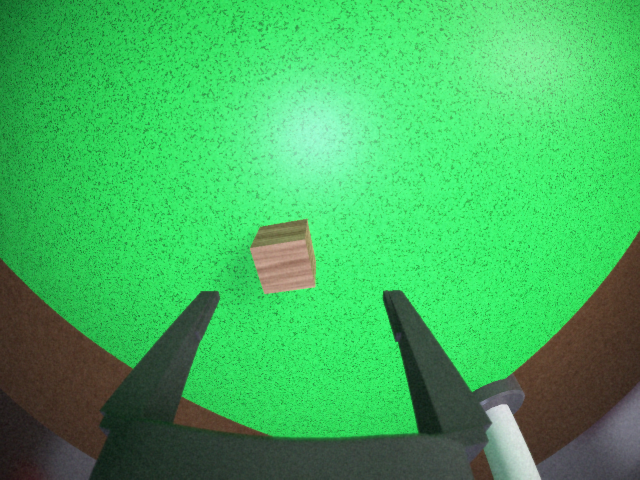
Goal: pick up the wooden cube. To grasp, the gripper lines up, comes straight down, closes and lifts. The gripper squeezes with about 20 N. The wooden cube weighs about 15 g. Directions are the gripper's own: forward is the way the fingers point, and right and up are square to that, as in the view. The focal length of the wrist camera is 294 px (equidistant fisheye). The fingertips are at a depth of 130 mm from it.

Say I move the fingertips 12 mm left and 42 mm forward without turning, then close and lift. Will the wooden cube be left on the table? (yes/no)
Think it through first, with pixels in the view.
Open fingertips: (220, 253) and (347, 252)
Their height above the table: 16 mm
Way in: clear.
The fingers overlap it by 14 mm from their tips.
Width at the pads: 30 mm
Once gripped, the pads press on it about 10° from head-on.
Weight: about 15 g
Center of mass: (286, 255), 2 mm horizontally from the middle of where it's gripped
The pads can hold that.
Answer: no

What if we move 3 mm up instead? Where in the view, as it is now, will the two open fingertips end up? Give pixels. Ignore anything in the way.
(218, 288) and (383, 287)
